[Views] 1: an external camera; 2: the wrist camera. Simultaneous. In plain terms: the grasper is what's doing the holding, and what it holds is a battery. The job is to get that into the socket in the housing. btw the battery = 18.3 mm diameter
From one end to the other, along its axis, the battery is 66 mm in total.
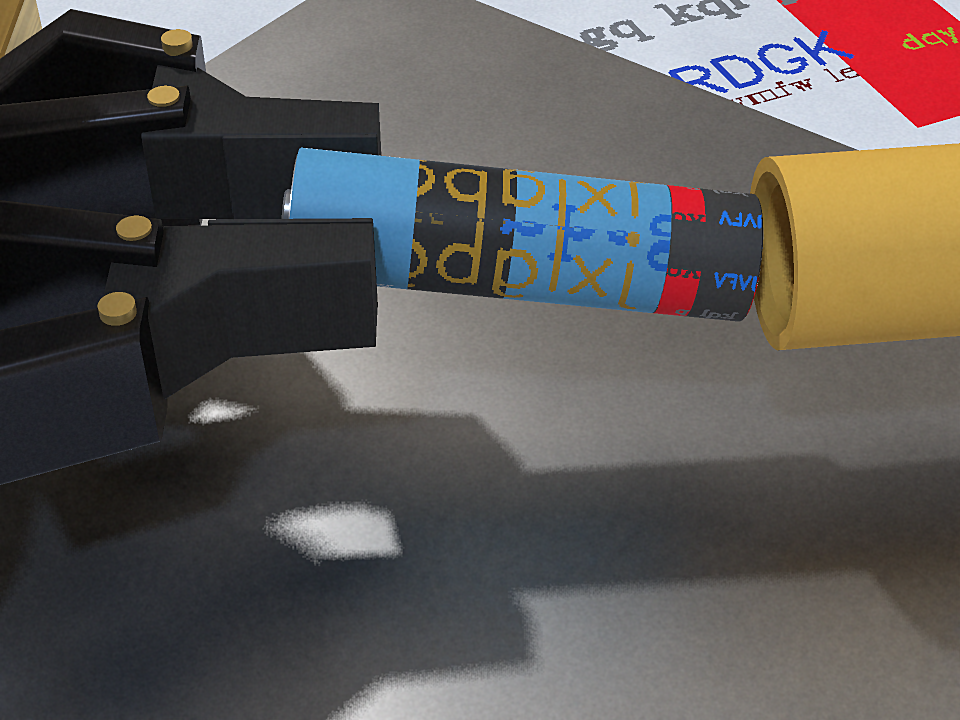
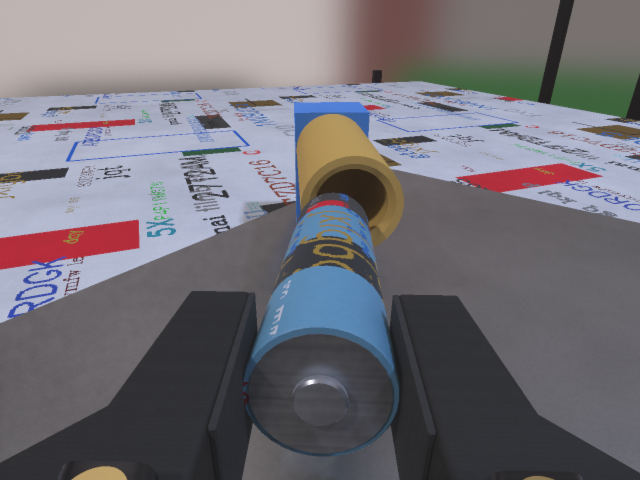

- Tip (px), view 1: (748, 258)
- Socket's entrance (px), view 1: (771, 254)
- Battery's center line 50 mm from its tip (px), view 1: (399, 223)
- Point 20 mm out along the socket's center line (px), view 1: (628, 264)
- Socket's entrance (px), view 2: (352, 206)
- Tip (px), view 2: (333, 227)
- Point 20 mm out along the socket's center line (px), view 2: (365, 241)
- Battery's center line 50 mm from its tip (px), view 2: (325, 328)
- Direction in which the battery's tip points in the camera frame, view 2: [0.05, -0.33, 0.94]
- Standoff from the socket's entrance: 2 mm
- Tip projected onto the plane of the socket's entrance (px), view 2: (332, 224)
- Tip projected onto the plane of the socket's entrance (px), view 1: (759, 257)

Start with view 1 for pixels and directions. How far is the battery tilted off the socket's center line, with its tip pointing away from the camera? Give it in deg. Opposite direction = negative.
-1

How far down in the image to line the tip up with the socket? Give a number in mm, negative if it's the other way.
0

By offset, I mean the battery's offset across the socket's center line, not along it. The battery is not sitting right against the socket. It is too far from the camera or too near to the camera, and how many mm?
Too far from the camera, by 7 mm.

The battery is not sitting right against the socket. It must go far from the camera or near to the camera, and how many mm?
Near to the camera, by 7 mm.

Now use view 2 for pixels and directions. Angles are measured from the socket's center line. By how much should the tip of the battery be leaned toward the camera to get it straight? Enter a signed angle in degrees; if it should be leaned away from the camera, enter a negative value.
9°

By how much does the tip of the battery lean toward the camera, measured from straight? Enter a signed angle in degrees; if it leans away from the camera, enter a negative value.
-9°

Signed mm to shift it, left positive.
-6 mm

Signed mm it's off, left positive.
6 mm
